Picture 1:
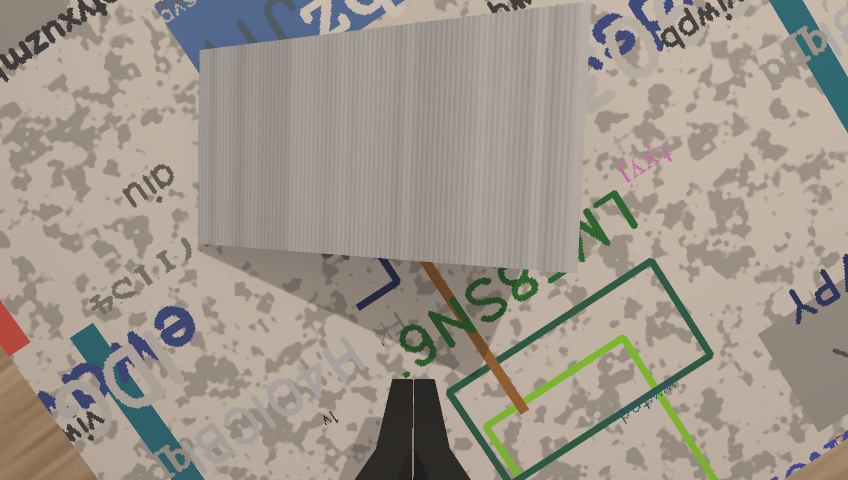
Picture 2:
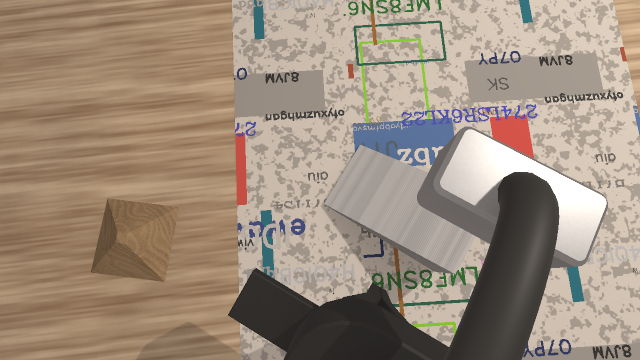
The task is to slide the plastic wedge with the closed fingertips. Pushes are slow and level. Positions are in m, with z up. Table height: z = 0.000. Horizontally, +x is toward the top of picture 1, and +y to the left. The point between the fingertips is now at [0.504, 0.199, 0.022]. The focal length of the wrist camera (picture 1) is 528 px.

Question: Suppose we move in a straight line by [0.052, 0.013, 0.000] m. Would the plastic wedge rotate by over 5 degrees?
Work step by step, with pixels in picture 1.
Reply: The push goes from [413, 410] to [357, 199].
In picture 1, it goes mostly up.
The center of mass is at [416, 150].
The push's line passes left of the center of mass.
Pushing up, left of the center of mass, turns it clockwise.
Answer: Yes

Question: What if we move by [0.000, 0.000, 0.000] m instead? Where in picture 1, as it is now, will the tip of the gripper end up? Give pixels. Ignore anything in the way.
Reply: [411, 410]

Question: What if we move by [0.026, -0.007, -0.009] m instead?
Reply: [441, 300]

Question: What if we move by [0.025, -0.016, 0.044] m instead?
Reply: [512, 365]
